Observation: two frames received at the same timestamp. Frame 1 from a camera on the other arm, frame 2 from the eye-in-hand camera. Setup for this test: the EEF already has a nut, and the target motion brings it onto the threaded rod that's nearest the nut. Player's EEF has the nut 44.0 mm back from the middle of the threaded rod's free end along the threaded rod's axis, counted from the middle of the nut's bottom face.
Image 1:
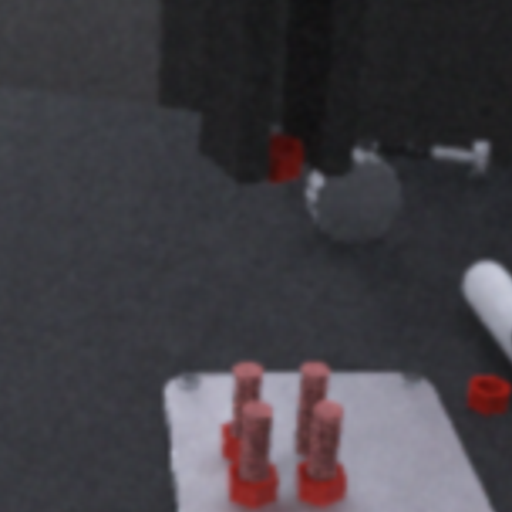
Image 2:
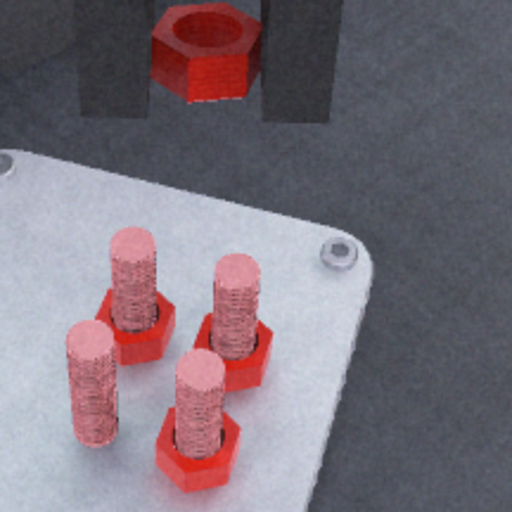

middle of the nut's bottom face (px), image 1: (271, 169)
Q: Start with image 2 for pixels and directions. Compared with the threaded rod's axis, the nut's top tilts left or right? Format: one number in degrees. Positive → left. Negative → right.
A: 0
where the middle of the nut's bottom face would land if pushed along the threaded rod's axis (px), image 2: (198, 340)
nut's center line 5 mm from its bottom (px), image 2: (207, 30)
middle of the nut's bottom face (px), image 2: (206, 74)
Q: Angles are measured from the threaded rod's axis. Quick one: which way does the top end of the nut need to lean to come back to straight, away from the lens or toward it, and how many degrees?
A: Toward the lens, 12°
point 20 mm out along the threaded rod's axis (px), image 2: (204, 262)
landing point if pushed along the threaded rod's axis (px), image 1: (258, 378)
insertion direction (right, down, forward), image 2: [-0.04, 0.70, 0.72]
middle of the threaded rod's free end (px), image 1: (248, 369)
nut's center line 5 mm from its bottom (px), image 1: (275, 146)
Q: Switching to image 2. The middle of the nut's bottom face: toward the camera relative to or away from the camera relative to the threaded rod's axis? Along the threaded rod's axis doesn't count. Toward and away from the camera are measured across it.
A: away
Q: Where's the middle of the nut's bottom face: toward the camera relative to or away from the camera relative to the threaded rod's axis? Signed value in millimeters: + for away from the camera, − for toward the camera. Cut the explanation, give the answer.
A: 4.0
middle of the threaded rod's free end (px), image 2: (200, 368)
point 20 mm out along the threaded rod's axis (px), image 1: (254, 279)
